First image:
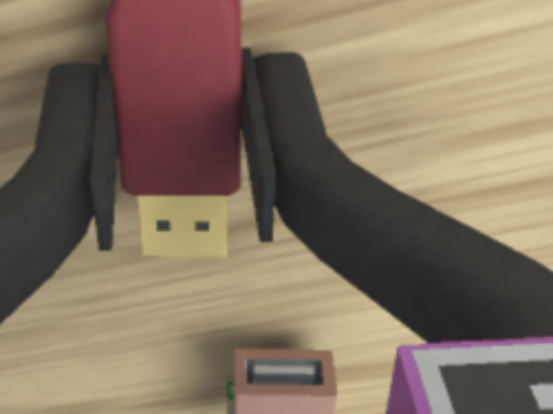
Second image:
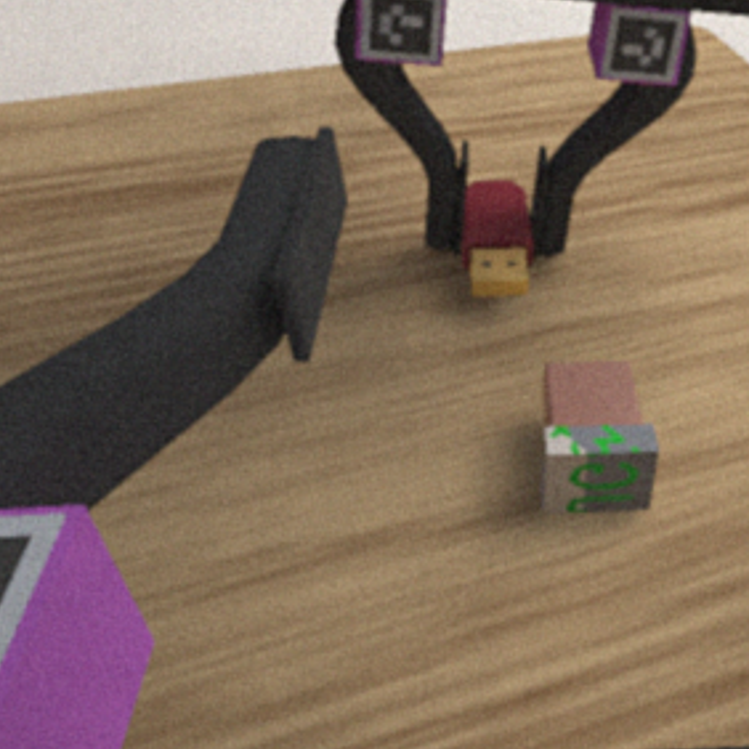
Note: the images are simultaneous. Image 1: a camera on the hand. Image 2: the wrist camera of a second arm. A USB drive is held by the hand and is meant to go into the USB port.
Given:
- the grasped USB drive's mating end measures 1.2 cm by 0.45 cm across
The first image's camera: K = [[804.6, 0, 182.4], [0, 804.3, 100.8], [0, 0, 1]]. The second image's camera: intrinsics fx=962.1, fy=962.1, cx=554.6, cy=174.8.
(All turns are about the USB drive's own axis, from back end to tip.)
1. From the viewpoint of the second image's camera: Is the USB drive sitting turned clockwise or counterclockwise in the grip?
counterclockwise
